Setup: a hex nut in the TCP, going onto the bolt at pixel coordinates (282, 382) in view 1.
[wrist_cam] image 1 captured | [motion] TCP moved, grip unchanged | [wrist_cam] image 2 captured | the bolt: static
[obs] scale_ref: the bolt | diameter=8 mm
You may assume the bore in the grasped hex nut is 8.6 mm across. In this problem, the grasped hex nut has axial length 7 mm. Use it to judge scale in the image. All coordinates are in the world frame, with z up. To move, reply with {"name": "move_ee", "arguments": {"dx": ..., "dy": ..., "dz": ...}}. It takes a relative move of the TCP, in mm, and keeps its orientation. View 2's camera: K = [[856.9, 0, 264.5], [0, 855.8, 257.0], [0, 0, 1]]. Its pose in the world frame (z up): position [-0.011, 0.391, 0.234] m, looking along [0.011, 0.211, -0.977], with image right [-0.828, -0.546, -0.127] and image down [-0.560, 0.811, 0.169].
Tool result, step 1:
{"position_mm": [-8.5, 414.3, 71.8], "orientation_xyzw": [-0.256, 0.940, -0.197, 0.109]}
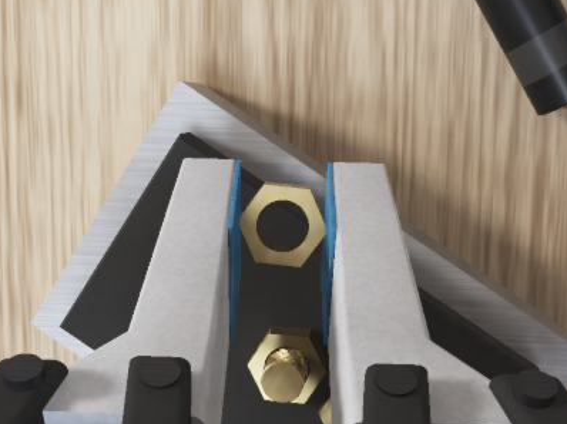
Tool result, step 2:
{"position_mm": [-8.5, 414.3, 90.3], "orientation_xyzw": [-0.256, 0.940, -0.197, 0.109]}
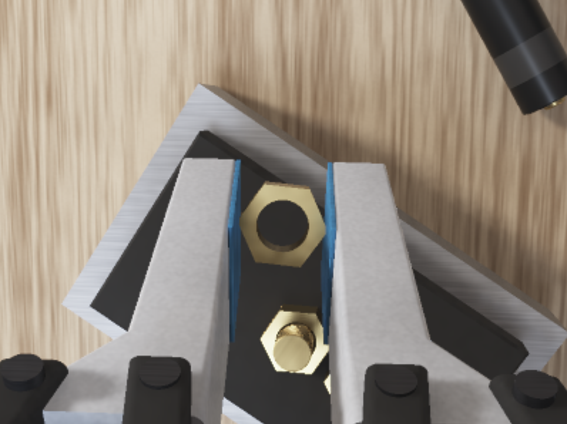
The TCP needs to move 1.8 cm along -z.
{"name": "move_ee", "arguments": {"dx": 0.0, "dy": 0.0, "dz": -18.0}}

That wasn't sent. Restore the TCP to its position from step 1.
{"name": "move_ee", "arguments": {"dx": 0.0, "dy": 0.0, "dz": -18.5}}
